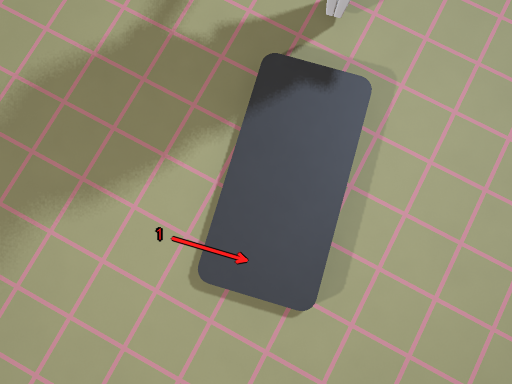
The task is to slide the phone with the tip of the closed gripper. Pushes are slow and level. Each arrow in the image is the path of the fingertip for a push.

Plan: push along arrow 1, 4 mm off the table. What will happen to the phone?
It slides, and turns counterclockwise by about 15° (seen from above).
